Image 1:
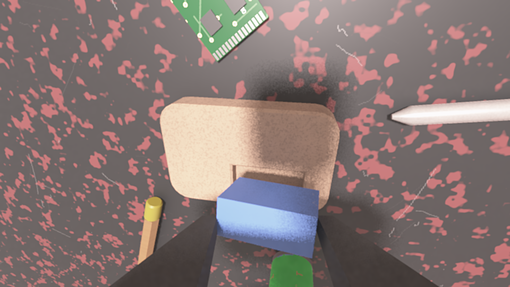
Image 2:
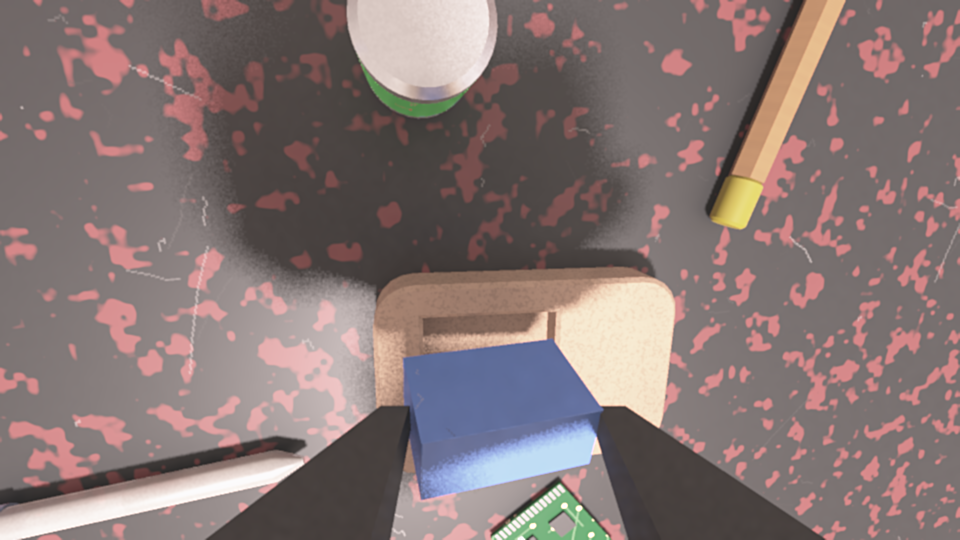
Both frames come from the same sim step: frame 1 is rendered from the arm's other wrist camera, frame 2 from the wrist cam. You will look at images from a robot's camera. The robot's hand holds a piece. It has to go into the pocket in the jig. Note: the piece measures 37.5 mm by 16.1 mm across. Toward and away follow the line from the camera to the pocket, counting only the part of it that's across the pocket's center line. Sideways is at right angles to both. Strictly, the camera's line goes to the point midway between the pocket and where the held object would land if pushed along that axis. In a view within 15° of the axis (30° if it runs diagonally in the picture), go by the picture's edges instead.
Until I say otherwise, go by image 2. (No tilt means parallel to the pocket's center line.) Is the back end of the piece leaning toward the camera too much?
No
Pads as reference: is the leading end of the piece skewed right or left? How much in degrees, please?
Left, 16°
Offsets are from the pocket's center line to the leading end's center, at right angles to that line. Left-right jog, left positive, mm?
-6.1 mm
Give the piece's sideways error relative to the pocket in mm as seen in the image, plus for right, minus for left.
-6.1 mm
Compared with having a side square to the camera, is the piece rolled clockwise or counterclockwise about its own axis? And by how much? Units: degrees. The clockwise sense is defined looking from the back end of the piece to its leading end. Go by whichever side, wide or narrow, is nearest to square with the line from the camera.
Clockwise, 21°
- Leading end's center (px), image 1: [276, 199]
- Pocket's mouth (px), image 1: [267, 183]
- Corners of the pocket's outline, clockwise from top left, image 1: [231, 166], [305, 173], [302, 200], [232, 191]
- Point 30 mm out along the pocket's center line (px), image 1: [258, 225]
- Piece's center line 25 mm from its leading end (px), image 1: [262, 226]
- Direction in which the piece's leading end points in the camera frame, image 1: [0.28, -0.18, 0.94]
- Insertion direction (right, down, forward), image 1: [0.17, -0.43, 0.89]
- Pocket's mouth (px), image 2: [491, 344]
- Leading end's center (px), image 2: [479, 373]
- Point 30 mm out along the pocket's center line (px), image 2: [519, 398]
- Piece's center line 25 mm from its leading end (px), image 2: [513, 454]
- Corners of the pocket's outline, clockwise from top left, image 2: [422, 319], [557, 312], [554, 366], [424, 376]
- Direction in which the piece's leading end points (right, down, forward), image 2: [-0.28, -0.46, 0.84]
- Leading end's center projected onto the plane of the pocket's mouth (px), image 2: [470, 350]
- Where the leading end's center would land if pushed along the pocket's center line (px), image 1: [278, 182]
